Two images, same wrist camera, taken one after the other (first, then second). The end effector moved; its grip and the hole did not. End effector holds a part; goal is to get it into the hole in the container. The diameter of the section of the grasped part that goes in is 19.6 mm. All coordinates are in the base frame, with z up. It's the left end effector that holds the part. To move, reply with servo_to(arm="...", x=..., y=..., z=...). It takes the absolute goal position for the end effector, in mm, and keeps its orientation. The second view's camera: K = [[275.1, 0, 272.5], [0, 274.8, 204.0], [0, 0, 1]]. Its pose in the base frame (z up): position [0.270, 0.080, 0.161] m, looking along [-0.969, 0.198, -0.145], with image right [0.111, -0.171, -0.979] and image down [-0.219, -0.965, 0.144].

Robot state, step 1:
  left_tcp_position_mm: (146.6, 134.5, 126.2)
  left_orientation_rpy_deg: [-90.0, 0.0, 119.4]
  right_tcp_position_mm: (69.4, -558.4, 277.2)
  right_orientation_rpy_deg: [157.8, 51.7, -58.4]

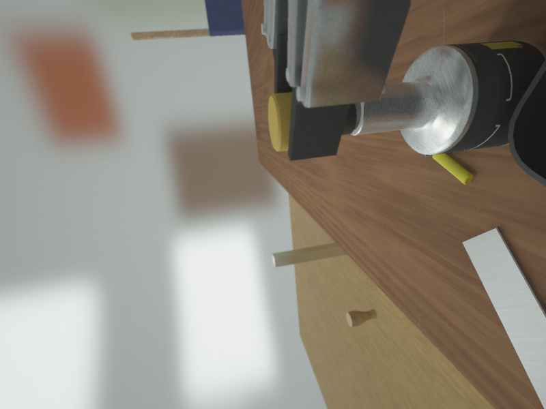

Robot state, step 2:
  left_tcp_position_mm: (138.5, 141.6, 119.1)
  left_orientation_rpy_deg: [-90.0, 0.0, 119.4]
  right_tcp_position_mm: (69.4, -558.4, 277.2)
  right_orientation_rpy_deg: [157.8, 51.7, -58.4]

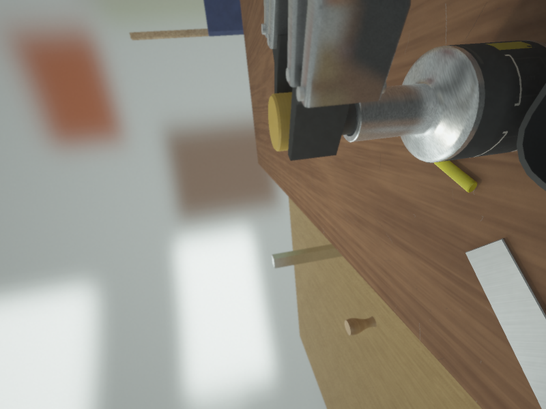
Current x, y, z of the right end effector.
(69.4, -558.4, 277.2)

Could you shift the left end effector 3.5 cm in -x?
servo_to(arm="left", x=103.5, y=141.6, z=119.1)
